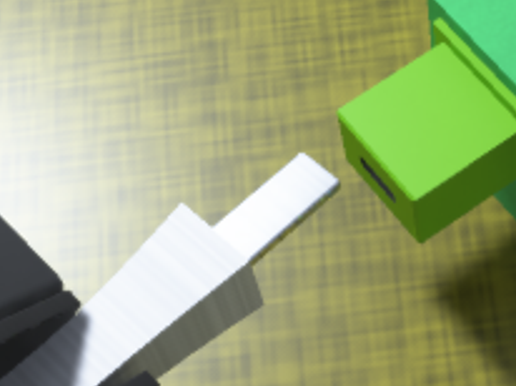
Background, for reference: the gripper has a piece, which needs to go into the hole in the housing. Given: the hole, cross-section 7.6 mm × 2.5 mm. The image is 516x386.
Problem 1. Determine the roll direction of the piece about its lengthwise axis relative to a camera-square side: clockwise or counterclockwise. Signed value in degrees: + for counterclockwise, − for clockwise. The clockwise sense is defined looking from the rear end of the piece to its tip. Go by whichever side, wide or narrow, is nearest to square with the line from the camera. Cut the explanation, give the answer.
31
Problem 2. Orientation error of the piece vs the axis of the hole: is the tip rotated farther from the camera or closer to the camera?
farther
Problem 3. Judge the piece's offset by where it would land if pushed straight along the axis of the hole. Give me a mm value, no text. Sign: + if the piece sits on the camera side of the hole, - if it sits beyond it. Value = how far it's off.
5.7
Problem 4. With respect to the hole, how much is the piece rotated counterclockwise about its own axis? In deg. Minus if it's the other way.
3
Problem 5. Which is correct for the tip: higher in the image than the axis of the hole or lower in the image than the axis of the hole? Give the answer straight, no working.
higher
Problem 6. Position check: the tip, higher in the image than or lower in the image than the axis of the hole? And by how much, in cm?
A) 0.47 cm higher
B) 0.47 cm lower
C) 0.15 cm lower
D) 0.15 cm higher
A
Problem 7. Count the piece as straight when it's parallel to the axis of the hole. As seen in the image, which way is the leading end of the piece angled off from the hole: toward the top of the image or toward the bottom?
top
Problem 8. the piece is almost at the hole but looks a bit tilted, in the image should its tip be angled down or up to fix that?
its tip should be angled down.
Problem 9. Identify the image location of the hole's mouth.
(377,179)
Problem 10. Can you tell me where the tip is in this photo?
(321,170)
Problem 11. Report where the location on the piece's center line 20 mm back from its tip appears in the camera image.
(197,277)
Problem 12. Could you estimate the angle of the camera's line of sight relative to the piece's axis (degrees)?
71
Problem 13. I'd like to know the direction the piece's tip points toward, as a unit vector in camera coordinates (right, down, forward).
[0.68, -0.64, 0.36]
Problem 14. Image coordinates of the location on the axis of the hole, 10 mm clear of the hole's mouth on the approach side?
(312,222)
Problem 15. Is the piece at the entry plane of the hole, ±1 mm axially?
no
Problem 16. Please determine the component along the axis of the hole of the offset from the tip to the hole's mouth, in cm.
0.66
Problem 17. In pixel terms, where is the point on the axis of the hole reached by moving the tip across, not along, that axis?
(334,207)
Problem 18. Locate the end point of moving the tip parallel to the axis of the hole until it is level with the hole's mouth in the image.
(365,141)
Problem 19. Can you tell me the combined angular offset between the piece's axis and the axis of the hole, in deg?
10
